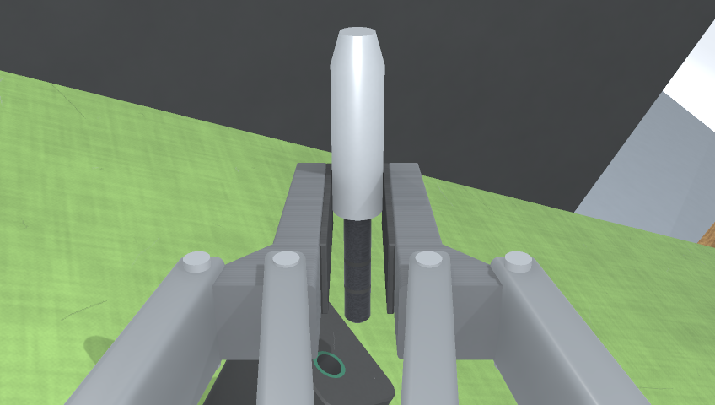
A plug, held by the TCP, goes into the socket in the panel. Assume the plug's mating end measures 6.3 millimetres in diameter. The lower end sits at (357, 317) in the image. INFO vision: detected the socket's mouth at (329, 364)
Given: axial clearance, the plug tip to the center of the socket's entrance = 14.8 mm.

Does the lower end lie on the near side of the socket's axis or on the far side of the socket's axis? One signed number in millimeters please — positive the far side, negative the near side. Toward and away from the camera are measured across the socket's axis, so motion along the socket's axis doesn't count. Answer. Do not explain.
2
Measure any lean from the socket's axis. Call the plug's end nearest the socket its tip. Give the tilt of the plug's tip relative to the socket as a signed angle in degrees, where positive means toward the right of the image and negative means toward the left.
+25.5°
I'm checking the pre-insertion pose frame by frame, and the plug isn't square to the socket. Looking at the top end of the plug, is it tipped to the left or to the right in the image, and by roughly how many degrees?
To the left, about 25.5°
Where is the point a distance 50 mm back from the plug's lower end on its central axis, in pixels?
(357, 125)
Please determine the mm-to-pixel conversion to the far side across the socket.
2.5
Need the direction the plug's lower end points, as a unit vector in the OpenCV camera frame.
[0.00, 0.89, 0.46]
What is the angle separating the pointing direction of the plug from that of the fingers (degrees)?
90.0°
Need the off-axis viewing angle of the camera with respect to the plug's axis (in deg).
54.4°
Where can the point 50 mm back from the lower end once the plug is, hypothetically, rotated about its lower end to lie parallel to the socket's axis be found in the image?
(460, 151)
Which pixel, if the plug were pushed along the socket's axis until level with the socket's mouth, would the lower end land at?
(331, 359)
